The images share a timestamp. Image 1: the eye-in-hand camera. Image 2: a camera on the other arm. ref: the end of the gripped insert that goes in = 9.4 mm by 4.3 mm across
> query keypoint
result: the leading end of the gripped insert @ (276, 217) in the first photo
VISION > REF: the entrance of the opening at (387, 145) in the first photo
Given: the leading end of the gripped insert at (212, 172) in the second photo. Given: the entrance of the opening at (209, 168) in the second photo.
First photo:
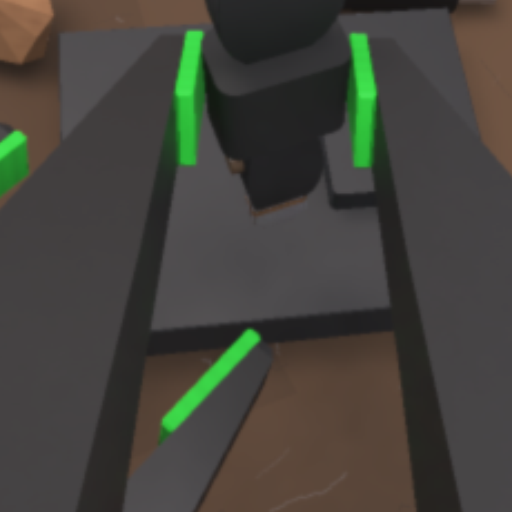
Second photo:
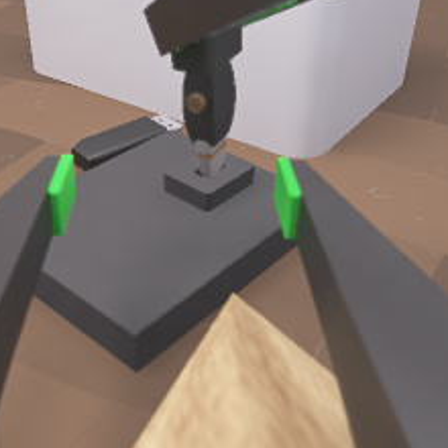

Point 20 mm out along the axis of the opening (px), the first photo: (404, 91)
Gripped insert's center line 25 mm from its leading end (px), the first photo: (276, 140)
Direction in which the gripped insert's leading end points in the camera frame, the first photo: [-0.01, 0.54, 0.84]
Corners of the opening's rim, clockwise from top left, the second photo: (192, 171), (213, 159), (226, 165), (205, 177)
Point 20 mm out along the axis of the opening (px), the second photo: (211, 112)
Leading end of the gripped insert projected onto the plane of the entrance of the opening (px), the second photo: (210, 231)
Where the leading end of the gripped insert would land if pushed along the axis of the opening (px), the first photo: (270, 262)
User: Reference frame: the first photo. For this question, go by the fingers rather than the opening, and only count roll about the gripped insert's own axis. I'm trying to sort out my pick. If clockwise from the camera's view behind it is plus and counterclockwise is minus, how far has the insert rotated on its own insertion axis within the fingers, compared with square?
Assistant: -21°
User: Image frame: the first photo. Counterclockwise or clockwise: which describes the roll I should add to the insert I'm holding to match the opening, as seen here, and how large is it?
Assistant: Clockwise, 13°.
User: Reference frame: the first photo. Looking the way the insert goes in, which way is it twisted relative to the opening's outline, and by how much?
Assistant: Counterclockwise, 13°
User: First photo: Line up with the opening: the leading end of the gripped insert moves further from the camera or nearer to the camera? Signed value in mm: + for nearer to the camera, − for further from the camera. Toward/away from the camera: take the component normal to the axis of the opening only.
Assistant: -30
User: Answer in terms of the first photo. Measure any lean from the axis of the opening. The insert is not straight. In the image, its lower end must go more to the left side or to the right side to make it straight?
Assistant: left
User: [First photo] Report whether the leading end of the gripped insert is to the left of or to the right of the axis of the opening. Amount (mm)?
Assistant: 17 mm left
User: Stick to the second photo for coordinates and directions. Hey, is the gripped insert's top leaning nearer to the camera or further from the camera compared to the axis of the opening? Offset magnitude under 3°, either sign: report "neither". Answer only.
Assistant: neither
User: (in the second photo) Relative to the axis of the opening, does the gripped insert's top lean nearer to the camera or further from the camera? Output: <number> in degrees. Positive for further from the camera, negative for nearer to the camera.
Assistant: -1
